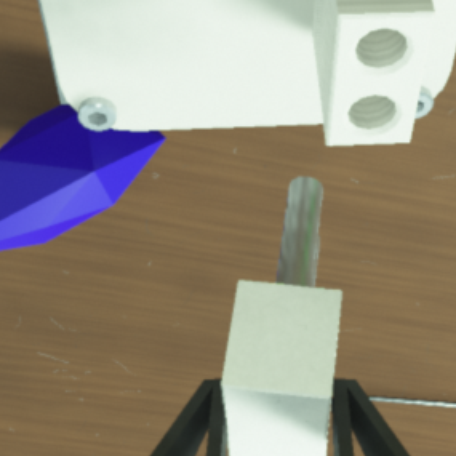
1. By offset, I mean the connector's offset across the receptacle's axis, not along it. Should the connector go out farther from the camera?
No
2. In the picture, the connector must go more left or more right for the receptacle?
More right
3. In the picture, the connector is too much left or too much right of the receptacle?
Too much left
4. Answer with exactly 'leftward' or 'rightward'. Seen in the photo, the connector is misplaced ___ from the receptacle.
leftward
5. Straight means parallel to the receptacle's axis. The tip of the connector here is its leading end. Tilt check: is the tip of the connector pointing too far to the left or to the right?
right
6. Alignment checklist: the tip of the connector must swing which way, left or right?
left
